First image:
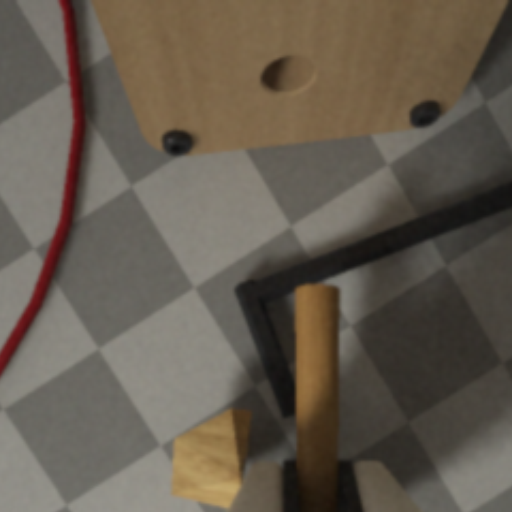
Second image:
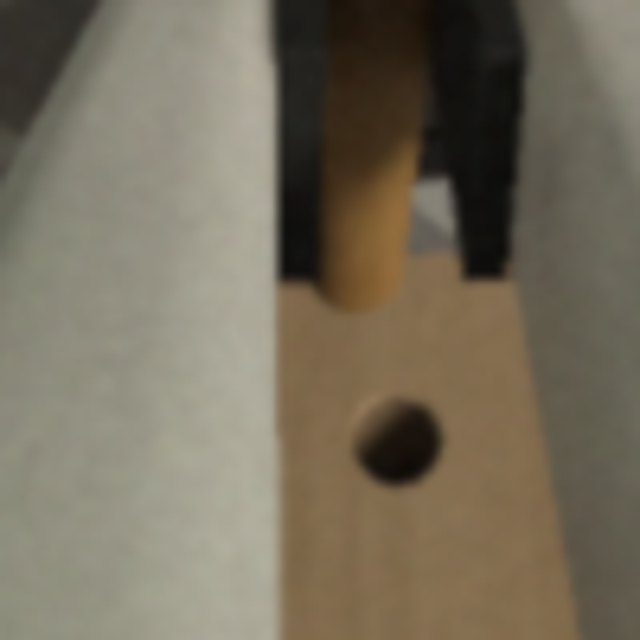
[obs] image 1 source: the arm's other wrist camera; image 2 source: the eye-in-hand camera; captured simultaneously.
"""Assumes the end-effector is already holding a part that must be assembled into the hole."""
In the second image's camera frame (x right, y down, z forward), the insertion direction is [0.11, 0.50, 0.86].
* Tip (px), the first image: [317, 289]
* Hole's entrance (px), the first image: [288, 76]
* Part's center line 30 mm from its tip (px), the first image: [317, 469]
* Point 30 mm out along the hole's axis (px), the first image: [312, 276]
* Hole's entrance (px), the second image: [395, 439]
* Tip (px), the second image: [355, 270]
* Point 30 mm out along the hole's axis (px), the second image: [371, 328]
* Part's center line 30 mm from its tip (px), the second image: [371, 45]
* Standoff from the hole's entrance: 30.6 mm
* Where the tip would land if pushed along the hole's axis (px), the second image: [382, 391]
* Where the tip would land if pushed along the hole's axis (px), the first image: [294, 95]

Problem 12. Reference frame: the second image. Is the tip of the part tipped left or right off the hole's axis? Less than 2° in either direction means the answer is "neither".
Left

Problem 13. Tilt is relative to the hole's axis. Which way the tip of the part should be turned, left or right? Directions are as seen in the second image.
It should be turned to the right.

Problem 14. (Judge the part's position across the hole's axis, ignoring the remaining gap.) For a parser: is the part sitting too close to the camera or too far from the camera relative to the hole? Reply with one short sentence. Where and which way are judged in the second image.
It is too far from the camera.

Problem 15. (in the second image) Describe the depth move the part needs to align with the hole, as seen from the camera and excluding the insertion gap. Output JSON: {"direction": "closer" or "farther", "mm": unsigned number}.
{"direction": "closer", "mm": 4.6}

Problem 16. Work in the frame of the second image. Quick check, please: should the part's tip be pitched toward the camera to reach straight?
No
